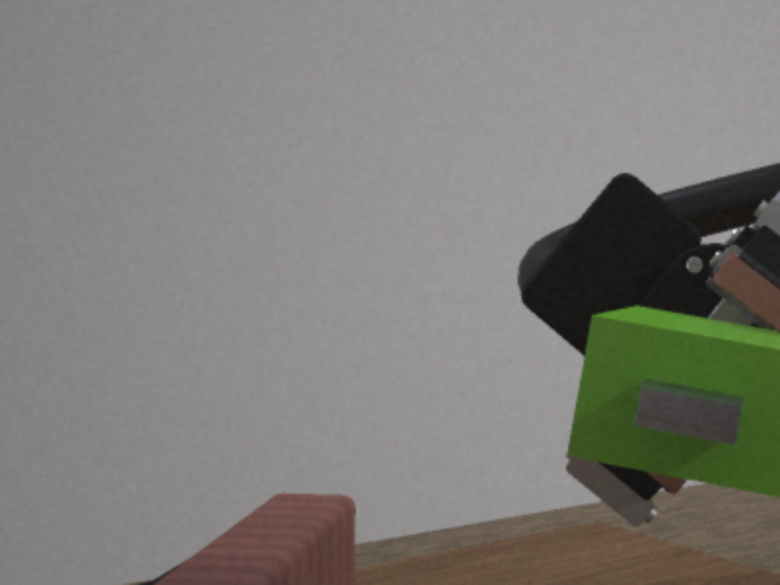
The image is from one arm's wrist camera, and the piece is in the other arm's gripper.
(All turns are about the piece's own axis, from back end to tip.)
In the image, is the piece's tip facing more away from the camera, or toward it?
Toward

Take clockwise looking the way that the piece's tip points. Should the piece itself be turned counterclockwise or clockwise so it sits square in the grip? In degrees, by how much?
28° counterclockwise

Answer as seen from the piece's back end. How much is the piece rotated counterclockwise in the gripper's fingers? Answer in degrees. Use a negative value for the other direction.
-28

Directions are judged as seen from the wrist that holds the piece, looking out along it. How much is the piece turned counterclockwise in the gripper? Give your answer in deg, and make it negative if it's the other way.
-28
